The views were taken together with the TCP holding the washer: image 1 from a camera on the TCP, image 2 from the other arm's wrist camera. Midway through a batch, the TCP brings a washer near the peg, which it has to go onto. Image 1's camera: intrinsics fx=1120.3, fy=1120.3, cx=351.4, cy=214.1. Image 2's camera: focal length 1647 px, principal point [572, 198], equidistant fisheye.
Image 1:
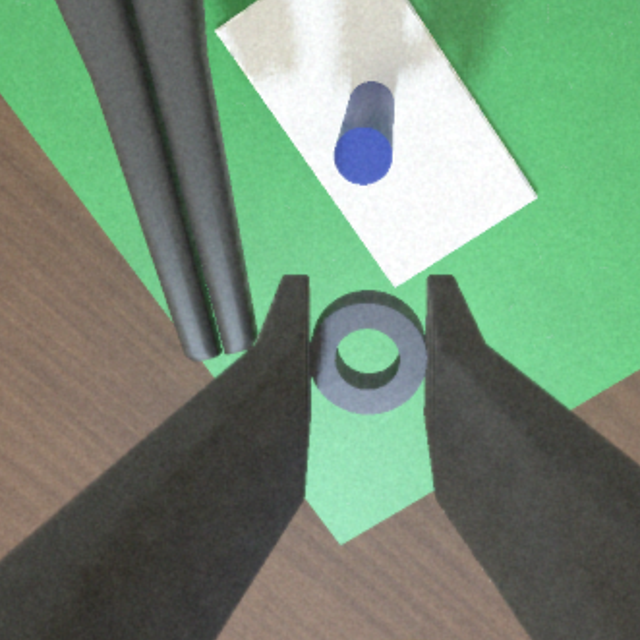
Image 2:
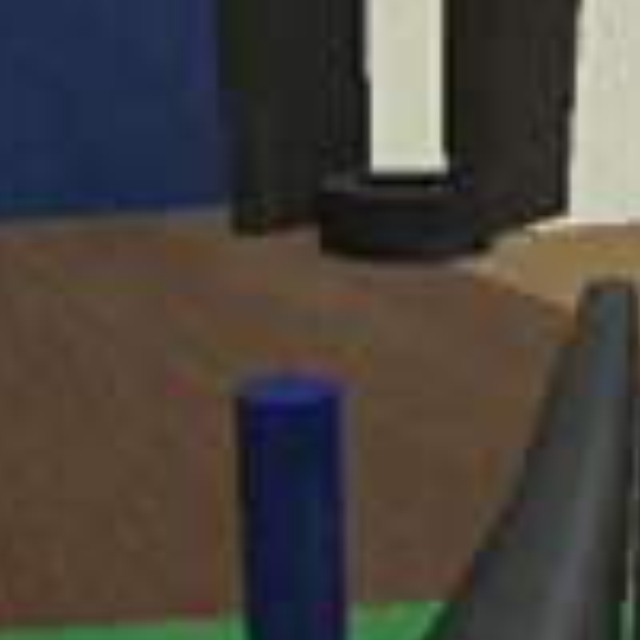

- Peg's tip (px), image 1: [363, 156]
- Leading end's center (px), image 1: [368, 343]
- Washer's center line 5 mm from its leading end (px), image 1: [367, 356]
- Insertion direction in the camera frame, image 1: [0.04, -0.25, 0.97]
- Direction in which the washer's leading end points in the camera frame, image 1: [0.04, -0.25, 0.97]
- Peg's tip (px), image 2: [287, 389]
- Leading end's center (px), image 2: [406, 248]
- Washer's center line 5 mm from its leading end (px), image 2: [405, 195]
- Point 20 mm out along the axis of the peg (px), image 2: [282, 139]
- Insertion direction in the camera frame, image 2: [-0.01, 0.99, 0.15]
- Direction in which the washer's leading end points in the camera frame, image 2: [-0.01, 0.99, 0.15]
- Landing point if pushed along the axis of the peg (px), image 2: [406, 320]
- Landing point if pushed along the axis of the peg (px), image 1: [369, 327]
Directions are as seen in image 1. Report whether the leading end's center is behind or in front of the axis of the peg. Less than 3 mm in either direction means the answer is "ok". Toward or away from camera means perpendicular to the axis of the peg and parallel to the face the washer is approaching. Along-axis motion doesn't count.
Behind
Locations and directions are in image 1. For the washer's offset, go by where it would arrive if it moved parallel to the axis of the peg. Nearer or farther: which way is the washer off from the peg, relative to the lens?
Farther
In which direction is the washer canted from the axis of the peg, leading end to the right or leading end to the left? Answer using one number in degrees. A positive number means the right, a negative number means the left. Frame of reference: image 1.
0
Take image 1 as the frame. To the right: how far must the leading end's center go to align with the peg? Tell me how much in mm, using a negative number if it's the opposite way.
-4
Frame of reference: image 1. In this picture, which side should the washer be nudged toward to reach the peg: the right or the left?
It should be nudged toward the left.
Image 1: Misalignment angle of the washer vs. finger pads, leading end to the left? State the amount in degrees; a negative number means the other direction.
-2
